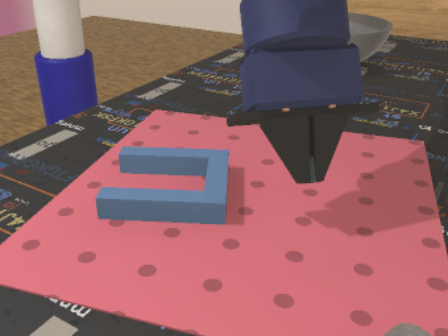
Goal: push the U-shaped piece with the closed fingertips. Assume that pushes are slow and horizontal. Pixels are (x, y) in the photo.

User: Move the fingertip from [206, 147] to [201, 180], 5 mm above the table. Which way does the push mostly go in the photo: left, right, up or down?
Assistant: down

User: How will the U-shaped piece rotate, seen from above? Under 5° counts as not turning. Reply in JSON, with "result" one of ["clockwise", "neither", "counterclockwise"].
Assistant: {"result": "clockwise"}
